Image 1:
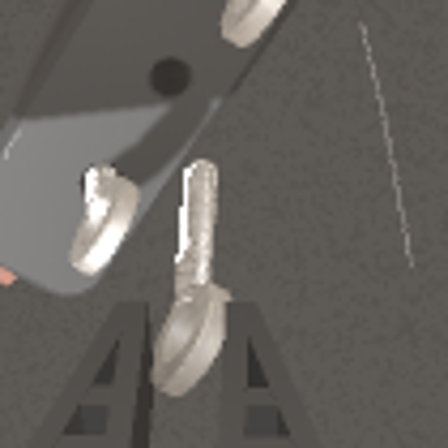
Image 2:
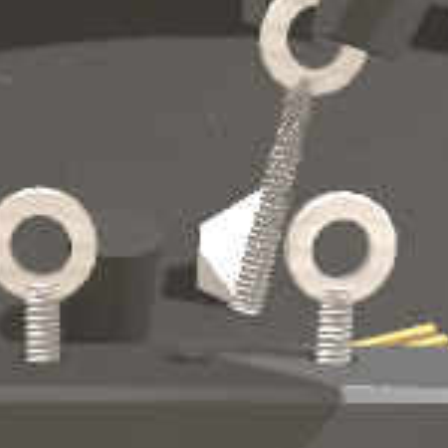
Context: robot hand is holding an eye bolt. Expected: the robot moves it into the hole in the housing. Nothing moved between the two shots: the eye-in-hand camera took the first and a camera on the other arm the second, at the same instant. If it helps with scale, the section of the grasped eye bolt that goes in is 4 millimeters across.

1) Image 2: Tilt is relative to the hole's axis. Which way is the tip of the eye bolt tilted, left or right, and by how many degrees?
Left, 12.2 degrees
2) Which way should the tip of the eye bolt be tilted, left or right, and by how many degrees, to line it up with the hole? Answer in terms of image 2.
Right, 12.2 degrees
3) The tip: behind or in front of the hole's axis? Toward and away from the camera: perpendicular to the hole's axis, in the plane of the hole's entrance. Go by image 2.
behind
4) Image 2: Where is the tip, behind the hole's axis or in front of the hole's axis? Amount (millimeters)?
behind, 10 mm
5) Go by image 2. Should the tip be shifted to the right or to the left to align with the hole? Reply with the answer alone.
left
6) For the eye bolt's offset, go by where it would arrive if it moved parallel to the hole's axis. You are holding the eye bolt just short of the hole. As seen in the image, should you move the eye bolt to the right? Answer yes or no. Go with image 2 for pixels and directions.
No
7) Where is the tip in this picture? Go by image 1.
(201, 172)
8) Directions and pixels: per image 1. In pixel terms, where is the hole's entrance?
(170, 79)
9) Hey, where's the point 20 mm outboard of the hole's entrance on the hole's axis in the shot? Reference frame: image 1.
(183, 139)
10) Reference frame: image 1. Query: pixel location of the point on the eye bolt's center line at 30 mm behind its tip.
(189, 329)
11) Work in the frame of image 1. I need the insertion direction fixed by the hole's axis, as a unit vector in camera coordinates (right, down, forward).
[-0.06, -0.47, 0.88]
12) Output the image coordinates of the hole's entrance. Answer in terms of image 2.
(189, 357)
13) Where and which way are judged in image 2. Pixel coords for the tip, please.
(244, 310)
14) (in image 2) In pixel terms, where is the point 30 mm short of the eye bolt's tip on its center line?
(311, 49)
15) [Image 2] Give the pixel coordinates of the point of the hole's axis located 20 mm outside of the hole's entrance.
(193, 173)
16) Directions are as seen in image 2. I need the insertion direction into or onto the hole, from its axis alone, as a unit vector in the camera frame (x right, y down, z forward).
[-0.02, 0.95, 0.31]
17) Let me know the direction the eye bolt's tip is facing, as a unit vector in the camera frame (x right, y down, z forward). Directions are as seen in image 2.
[-0.23, 0.93, 0.30]
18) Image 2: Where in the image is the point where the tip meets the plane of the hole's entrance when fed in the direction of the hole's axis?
(243, 340)
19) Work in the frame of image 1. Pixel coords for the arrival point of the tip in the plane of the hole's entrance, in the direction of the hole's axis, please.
(198, 160)
